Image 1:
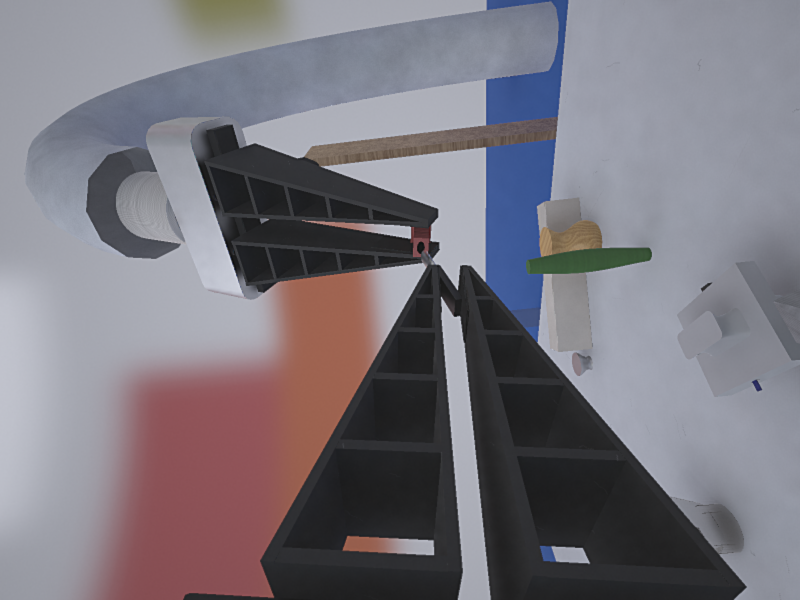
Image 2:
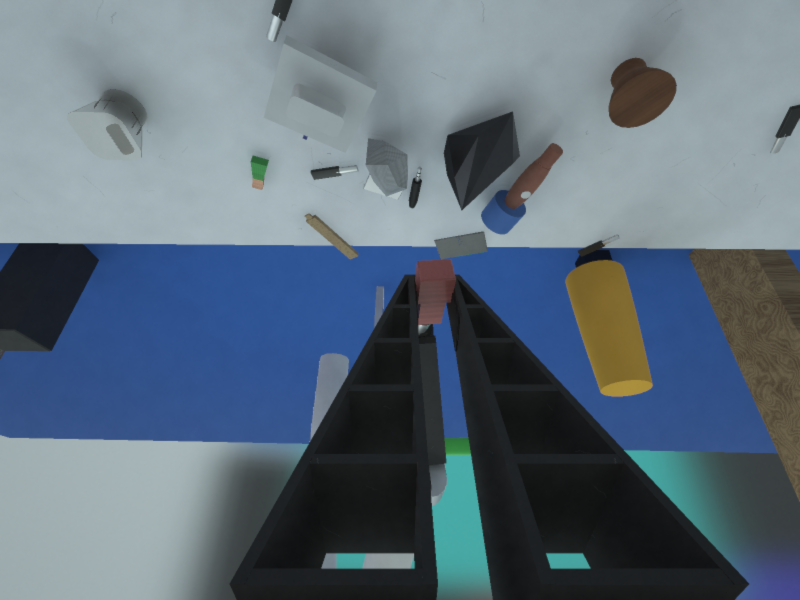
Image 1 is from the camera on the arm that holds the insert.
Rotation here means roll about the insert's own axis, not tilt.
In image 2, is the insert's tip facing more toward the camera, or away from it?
toward
